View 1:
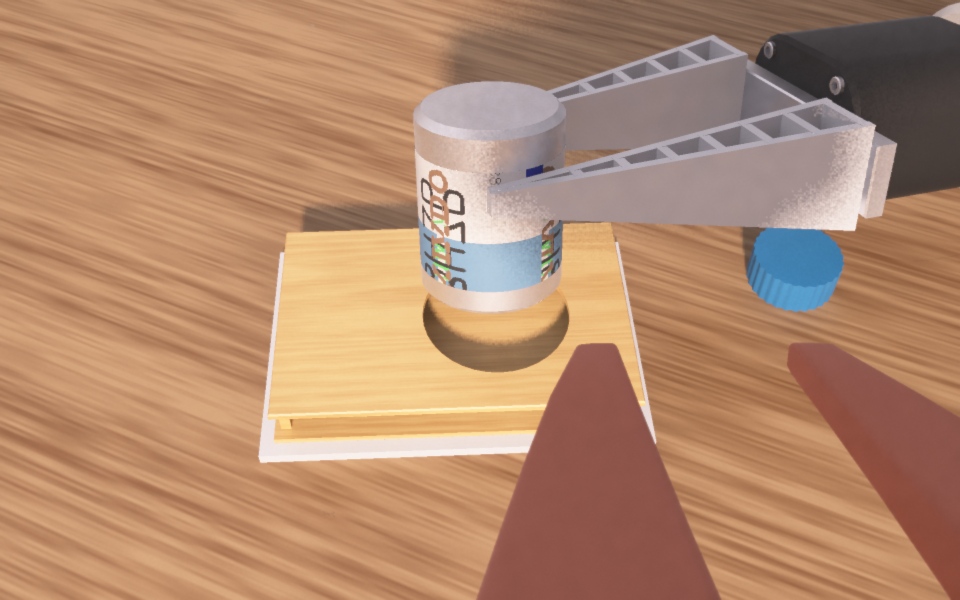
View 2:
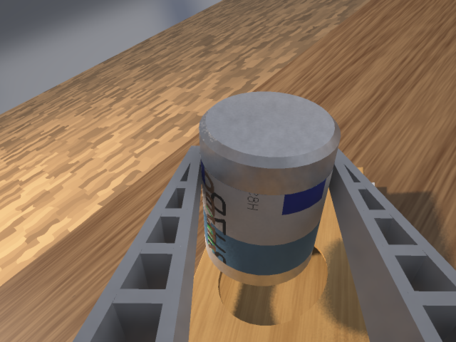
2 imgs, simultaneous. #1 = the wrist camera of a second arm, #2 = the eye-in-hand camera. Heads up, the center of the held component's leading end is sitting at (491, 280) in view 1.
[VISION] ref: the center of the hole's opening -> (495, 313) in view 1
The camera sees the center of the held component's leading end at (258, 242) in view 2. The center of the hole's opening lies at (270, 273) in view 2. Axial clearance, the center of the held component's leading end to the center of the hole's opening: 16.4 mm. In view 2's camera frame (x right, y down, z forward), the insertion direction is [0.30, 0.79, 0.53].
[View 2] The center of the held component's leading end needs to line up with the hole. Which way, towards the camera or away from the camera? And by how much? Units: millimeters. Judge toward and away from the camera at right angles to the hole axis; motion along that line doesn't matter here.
Towards, 2 mm

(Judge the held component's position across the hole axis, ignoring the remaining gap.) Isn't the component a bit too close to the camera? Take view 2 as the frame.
No

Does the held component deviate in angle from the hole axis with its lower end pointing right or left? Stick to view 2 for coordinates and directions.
Left

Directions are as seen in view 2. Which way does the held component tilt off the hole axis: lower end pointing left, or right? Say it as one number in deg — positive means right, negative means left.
-17

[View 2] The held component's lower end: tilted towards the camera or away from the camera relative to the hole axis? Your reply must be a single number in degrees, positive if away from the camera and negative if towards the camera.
8

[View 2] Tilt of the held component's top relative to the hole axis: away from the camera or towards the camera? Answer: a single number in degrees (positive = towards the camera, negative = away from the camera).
8
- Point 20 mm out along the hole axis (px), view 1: (497, 269)
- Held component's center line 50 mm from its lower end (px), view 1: (489, 119)
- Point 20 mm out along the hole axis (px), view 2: (257, 239)
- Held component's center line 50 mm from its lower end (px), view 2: (268, 131)
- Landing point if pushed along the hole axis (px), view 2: (268, 269)
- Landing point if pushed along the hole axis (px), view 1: (490, 316)

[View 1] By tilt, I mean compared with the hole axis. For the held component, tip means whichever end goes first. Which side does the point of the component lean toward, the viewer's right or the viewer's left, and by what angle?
The viewer's right, 2°

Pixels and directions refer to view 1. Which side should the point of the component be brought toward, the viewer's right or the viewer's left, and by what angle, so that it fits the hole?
The viewer's left, 2°
